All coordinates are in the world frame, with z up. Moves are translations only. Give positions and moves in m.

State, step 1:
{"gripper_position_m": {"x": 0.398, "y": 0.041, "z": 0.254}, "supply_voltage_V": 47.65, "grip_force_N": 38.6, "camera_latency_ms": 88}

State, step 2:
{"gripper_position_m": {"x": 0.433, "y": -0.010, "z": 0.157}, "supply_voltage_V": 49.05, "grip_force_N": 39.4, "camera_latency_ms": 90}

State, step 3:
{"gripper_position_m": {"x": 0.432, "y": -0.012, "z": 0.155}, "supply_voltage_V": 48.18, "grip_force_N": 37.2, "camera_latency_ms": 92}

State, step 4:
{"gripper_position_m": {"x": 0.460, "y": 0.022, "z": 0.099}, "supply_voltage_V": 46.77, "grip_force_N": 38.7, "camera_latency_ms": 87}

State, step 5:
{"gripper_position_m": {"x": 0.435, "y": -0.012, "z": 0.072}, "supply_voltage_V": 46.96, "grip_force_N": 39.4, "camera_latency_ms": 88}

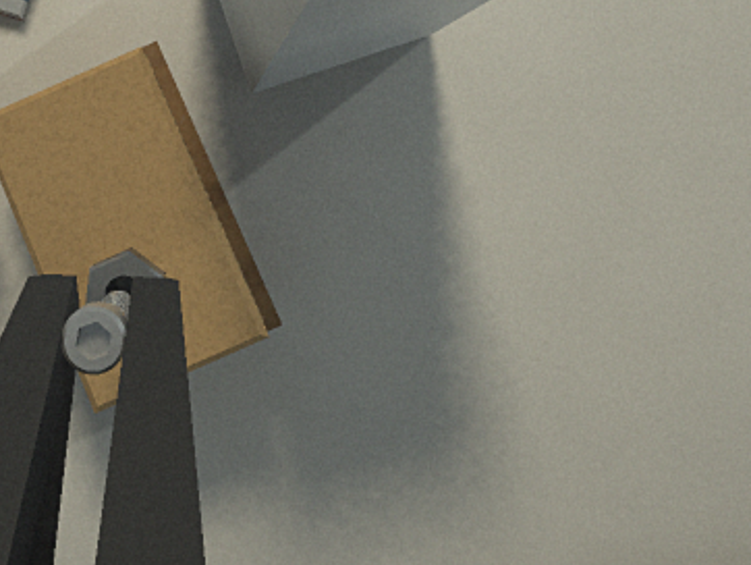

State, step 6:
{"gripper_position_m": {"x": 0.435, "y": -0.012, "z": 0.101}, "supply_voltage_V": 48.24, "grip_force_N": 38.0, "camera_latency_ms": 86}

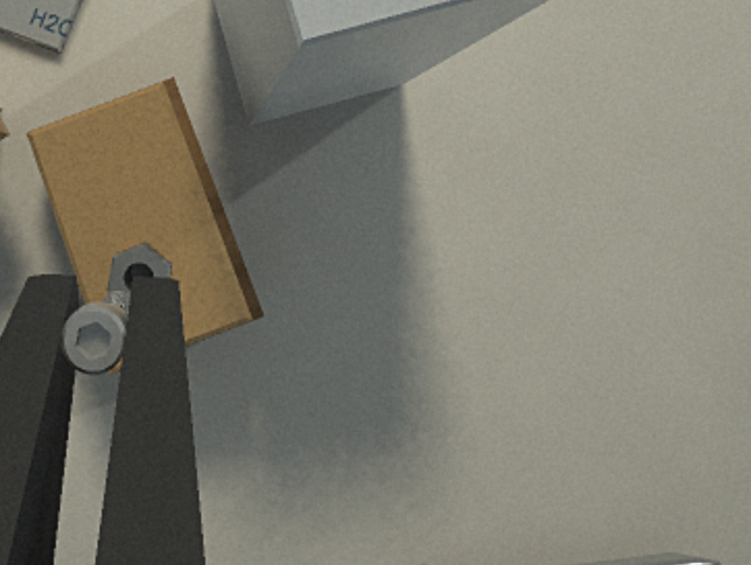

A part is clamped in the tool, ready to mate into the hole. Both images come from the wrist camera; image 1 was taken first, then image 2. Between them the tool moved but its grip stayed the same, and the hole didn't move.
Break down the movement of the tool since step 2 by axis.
{"x": 0.002, "y": -0.002, "z": -0.056}
